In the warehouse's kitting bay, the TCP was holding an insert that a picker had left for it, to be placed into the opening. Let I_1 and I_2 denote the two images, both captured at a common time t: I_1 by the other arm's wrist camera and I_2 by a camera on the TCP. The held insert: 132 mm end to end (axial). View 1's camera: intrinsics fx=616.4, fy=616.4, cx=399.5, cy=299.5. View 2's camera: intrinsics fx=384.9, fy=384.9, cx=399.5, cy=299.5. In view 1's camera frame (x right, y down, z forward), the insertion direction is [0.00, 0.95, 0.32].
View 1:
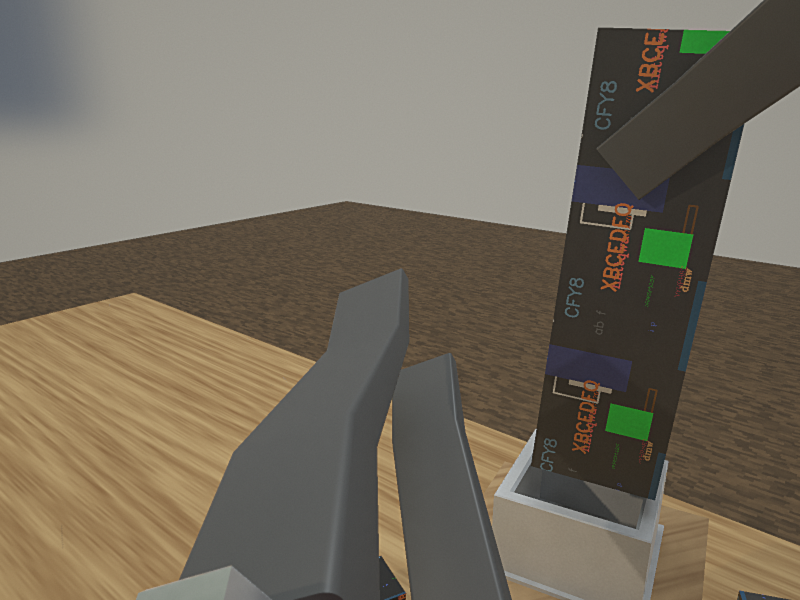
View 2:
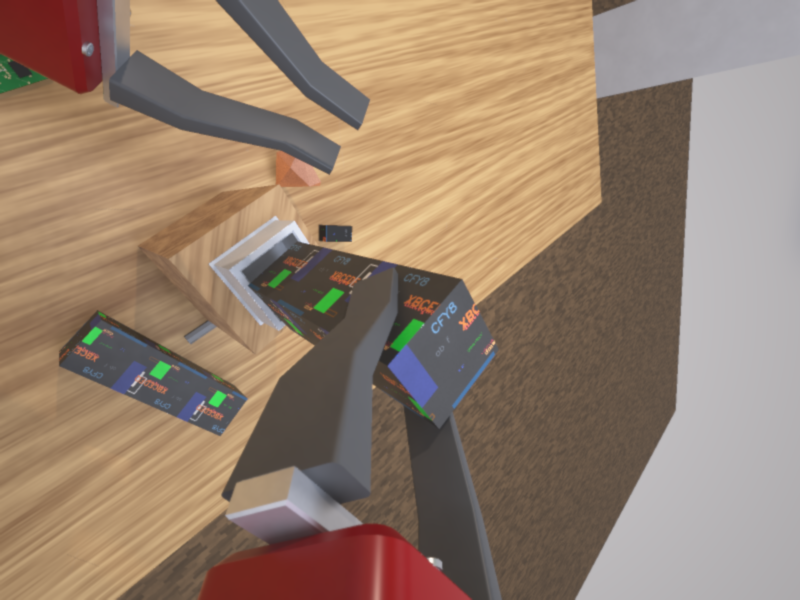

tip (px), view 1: (597, 452)
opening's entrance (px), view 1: (585, 476)
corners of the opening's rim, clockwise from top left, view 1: (545, 436), (652, 463), (636, 527), (513, 490)
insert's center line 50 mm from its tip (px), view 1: (623, 316)
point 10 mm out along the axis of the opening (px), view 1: (588, 451)
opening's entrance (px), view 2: (286, 276)
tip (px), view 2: (293, 286)
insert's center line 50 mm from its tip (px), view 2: (334, 304)
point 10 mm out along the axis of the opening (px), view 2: (294, 278)
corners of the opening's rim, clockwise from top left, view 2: (241, 271), (293, 232), (325, 281), (280, 319)
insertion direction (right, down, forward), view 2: [-0.65, -0.17, 0.74]
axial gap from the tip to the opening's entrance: 8 mm
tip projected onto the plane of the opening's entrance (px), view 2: (287, 284)
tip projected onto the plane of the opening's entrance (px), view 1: (595, 472)
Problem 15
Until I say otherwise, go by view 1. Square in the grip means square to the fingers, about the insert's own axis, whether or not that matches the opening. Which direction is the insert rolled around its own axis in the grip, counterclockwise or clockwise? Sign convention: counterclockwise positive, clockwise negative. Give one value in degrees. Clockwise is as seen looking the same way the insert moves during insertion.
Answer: 3.0
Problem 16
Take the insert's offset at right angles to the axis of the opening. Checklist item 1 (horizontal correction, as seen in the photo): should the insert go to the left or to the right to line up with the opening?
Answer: Left
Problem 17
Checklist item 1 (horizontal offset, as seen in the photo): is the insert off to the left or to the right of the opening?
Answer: Right
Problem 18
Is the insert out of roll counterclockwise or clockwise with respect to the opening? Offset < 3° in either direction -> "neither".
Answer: counterclockwise
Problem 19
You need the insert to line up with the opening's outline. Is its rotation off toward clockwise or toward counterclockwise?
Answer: It's off toward counterclockwise.
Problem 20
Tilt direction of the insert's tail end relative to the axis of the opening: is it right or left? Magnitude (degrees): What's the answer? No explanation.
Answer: right, 3.4°
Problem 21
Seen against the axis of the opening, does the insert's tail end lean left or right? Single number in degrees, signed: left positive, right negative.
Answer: -3.4
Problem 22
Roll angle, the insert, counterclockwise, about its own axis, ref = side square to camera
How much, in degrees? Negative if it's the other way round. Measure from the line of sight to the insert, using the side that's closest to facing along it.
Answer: -0.6
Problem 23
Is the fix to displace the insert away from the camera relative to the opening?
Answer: No
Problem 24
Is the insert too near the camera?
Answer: No
